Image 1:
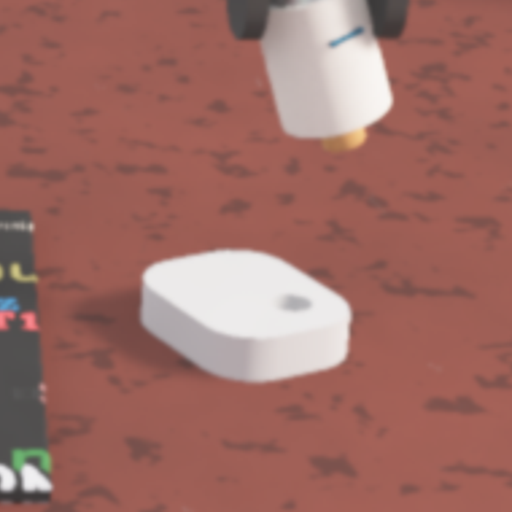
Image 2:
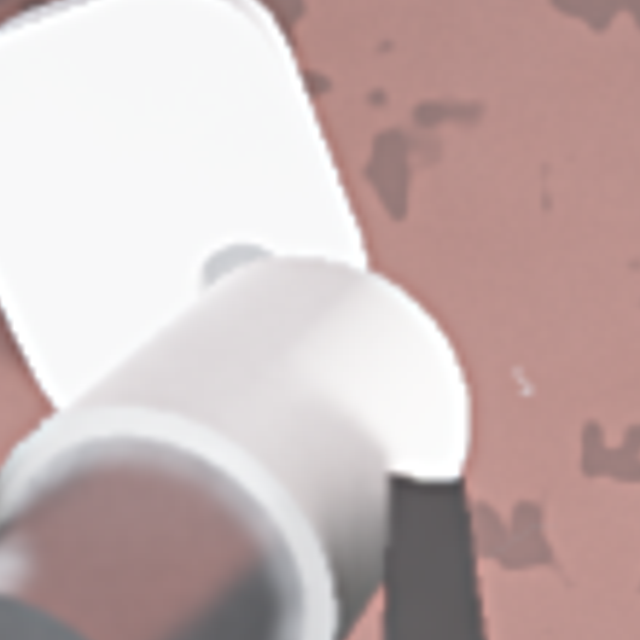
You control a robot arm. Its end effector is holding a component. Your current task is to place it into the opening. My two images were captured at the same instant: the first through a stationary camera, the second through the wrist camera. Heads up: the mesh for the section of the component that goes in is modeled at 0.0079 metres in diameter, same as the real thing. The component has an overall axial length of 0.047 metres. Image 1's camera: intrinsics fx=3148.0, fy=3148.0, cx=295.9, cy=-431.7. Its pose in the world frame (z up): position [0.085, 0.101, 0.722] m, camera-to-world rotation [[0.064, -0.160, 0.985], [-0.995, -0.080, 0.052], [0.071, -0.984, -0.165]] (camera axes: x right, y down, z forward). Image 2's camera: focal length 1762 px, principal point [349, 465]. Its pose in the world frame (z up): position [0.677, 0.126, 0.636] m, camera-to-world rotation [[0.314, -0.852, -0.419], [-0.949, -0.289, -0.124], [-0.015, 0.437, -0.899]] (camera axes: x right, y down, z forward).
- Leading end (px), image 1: [344, 142]
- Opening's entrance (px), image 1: [291, 302]
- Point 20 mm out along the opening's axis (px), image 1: [299, 197]
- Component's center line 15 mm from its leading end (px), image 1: [324, 67]
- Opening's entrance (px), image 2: [243, 287]
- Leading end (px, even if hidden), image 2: [346, 369]
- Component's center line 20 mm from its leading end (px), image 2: [233, 495]
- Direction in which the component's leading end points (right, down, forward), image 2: [0.33, -0.41, 0.85]
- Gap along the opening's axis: 28.6 mm
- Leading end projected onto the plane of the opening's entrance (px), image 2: [352, 234]
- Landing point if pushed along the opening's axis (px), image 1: [332, 290]
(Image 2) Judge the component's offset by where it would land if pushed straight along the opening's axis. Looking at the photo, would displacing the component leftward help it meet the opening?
Yes
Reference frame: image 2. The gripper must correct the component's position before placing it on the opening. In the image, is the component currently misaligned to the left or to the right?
To the right
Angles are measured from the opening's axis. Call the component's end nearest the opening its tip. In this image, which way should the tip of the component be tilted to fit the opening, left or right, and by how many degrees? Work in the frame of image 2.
Left, 18 degrees
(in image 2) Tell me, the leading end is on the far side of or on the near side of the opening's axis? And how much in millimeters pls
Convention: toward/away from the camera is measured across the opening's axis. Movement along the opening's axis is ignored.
5.9 mm to the near side
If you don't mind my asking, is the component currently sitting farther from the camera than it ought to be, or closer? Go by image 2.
closer
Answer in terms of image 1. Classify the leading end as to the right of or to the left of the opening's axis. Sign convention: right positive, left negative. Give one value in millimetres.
7.3
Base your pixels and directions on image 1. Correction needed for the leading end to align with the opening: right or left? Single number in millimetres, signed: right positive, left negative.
-7.3
